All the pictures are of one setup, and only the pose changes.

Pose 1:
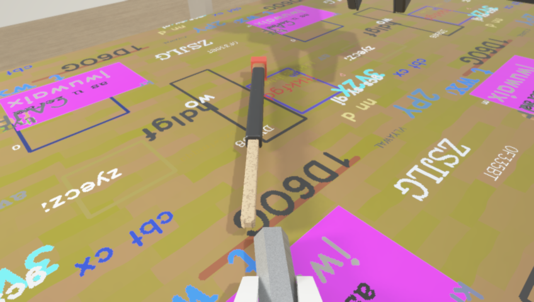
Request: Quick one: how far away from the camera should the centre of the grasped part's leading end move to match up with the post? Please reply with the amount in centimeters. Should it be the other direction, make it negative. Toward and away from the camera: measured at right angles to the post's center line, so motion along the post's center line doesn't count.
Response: -0.25
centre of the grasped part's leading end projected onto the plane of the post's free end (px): [270, 229]
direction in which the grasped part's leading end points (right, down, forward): [-0.09, -0.62, 0.78]

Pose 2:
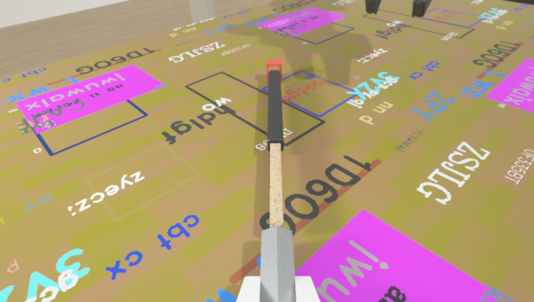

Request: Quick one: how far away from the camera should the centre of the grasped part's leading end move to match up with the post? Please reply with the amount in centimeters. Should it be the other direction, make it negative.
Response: 0.00
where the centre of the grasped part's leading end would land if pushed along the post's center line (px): [276, 229]
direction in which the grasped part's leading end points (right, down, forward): [0.02, -0.63, 0.78]

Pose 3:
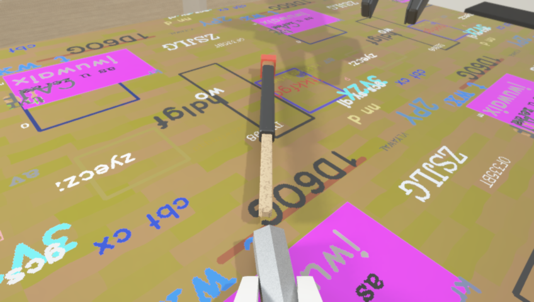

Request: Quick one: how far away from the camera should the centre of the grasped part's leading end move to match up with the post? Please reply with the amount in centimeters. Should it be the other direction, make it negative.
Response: -0.01
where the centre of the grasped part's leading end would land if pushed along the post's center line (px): [268, 214]
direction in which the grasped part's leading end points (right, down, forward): [-0.14, -0.66, 0.74]

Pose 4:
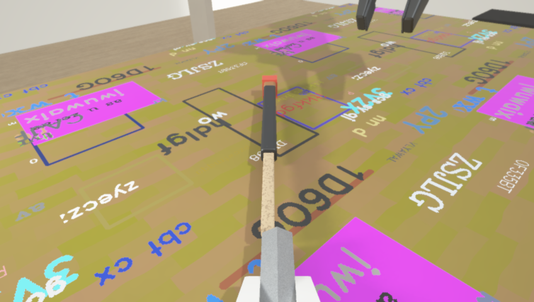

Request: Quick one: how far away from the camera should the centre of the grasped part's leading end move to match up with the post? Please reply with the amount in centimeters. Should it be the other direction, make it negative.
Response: -0.02
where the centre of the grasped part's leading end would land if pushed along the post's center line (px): [277, 235]
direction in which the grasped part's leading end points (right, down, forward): [0.02, -0.57, 0.82]

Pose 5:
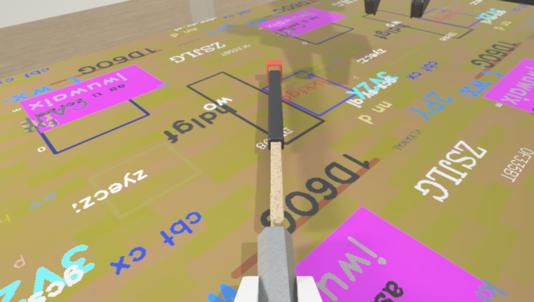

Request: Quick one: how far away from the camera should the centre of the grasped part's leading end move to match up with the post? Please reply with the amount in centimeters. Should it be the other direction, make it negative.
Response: 0.18
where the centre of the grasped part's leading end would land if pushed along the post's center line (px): [274, 223]
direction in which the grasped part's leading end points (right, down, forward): [-0.03, -0.63, 0.77]

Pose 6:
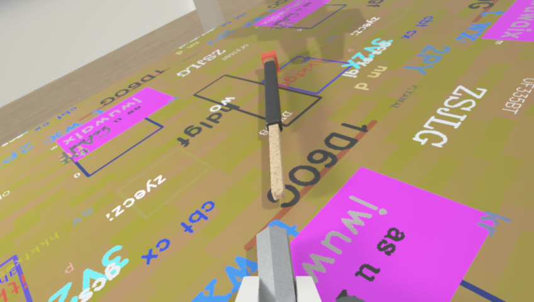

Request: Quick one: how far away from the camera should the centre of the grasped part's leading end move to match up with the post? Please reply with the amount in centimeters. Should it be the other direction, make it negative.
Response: -0.07
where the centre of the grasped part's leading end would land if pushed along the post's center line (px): [271, 198]
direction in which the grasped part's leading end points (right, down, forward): [-0.06, -0.61, 0.79]

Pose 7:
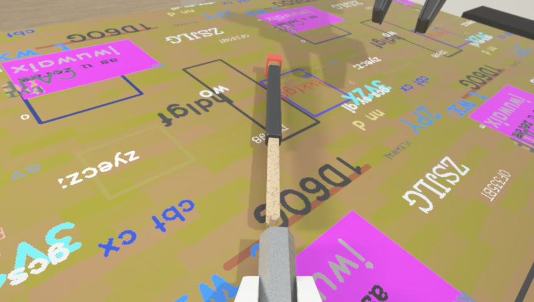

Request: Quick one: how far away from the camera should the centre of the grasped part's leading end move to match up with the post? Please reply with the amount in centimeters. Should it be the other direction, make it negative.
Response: 0.15
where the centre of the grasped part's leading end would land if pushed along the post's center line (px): [276, 219]
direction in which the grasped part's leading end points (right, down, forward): [0.02, -0.63, 0.78]

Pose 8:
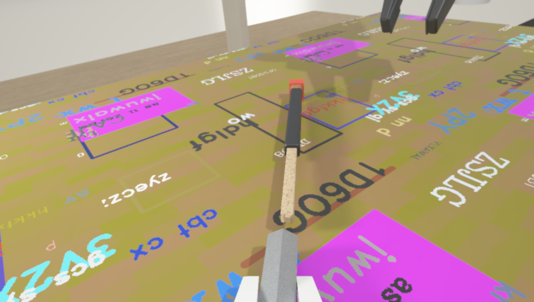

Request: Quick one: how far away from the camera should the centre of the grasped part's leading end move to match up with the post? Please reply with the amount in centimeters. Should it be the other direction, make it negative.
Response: -0.12
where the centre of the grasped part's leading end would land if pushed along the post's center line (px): [284, 221]
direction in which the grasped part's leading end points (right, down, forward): [0.11, -0.50, 0.86]
